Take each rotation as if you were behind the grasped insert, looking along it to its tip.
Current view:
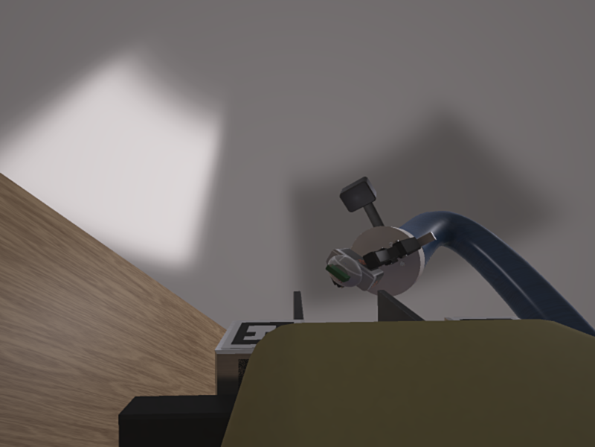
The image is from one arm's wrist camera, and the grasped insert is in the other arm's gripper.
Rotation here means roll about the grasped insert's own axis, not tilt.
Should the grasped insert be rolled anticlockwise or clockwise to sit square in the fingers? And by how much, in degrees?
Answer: 29° anticlockwise
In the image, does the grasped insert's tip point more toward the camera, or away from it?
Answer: Toward
